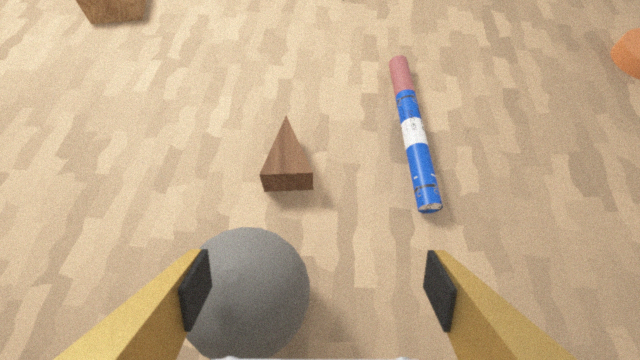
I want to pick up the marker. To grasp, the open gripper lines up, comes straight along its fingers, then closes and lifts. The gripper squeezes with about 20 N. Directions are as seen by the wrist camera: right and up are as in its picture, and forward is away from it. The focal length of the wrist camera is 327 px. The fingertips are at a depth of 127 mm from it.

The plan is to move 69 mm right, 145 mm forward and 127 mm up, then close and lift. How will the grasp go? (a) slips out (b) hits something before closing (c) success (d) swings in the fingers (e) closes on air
c

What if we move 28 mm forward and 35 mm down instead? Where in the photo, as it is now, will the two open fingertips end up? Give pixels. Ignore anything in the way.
(230, 324) and (405, 325)

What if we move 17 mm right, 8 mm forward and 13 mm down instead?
(259, 295) and (460, 295)

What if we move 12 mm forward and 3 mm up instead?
(219, 253) and (415, 254)

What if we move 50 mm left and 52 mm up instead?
(82, 133) and (296, 134)

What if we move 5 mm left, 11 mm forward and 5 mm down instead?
(207, 272) and (404, 273)

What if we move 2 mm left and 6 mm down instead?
(204, 282) and (418, 283)
